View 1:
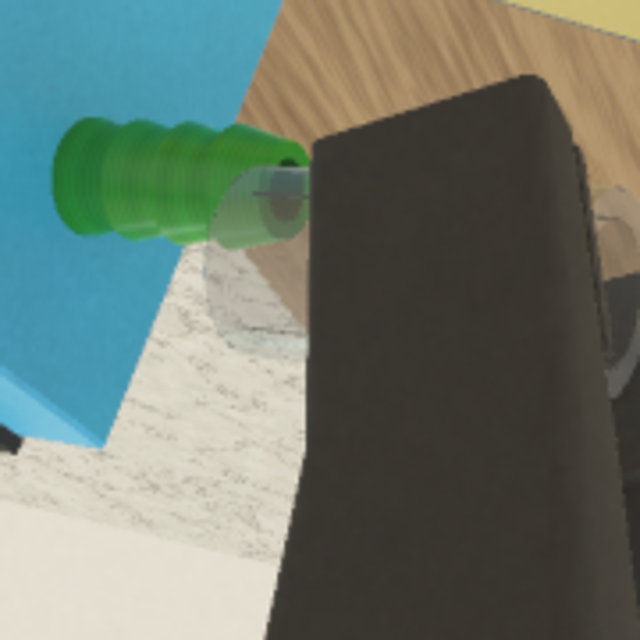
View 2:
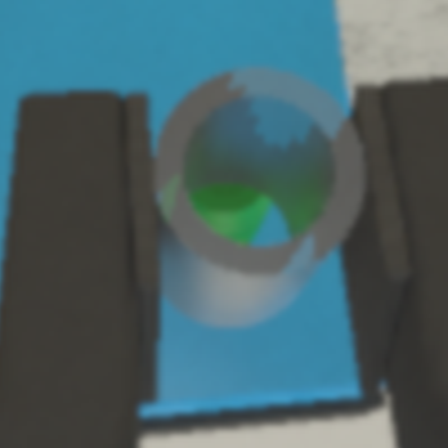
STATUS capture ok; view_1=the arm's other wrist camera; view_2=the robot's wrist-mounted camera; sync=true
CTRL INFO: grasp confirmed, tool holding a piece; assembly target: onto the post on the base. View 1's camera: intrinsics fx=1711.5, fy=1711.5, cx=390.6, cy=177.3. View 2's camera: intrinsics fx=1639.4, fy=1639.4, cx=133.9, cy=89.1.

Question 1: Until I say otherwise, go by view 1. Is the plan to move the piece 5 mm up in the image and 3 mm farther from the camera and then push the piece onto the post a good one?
Yes. It's already straight, so go ahead.
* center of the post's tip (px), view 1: [287, 190]
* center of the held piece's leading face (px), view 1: [258, 260]
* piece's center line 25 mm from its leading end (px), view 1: [567, 290]
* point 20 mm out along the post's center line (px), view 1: [525, 207]
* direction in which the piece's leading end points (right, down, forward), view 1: [-0.86, -0.05, 0.50]
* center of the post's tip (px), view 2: [224, 168]
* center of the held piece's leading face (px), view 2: [227, 242]
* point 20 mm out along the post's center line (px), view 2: [245, 109]
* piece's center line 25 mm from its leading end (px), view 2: [255, 180]
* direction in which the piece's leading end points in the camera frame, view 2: [-0.02, 0.26, 0.96]
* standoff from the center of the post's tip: 0 mm
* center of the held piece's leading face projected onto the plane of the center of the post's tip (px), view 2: [227, 243]
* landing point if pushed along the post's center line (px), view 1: [256, 260]
